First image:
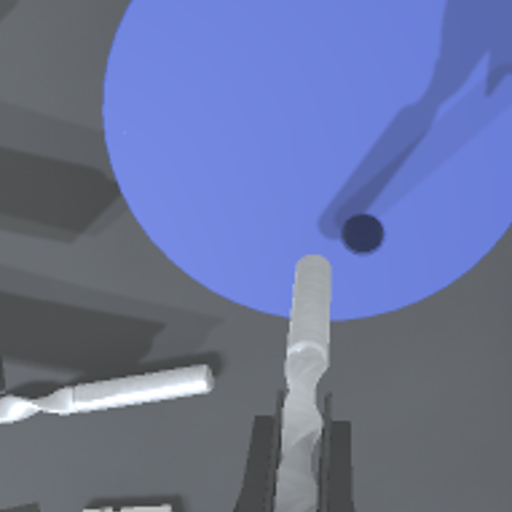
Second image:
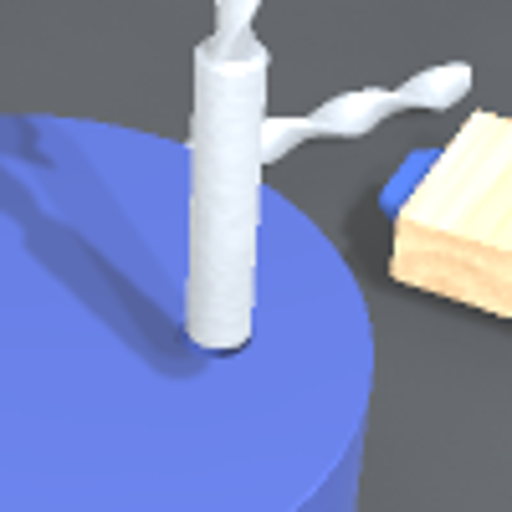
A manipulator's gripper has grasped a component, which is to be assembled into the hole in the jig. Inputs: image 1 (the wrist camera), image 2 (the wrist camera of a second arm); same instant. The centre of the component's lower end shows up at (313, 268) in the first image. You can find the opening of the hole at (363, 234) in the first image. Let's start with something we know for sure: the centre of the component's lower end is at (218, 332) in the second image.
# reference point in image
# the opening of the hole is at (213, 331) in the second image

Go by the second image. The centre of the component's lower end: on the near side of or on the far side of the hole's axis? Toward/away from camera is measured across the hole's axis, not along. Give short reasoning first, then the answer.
The second image: leading end at (218, 332), hole at (213, 331)
The first image: leading end at (313, 268), hole at (363, 234)
Let g be the gap along the axis, d the offset away from the second image's camera, and s the offset to the right in the second image
s ≈ 0.6 mm
In the second image it looks -0.1 mm out along the axis: 0.76 g + 0.65 d = -0.1
In the first image it looks -10.7 mm across the axis (right is positive): 0.98 d + 0.22 s = -10.7
Solving: g = 9.3 mm, d = -11.1 mm
Answer: Near side

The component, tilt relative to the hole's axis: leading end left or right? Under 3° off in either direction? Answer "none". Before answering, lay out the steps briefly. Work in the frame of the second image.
Leading end at (218, 332)
30 mm back along its center line: (228, 113)
If it were straight, that would be at (228, 113)
The difference has a component of 0.0 px right
At about 9.64 px/mm, that's 0.0 / 9.64 = 0.0 mm
Its tail end leans asin(0.0 / 30) = 0° that way
Answer: none
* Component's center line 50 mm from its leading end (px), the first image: (304, 399)
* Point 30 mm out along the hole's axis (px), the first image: (366, 297)
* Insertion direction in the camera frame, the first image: [0.12, -0.31, 0.94]
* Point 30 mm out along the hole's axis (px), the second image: (222, 128)
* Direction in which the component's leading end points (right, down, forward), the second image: [-0.09, 0.75, 0.66]
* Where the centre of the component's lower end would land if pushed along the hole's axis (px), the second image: (215, 392)
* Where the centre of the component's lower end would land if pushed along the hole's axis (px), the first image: (314, 250)
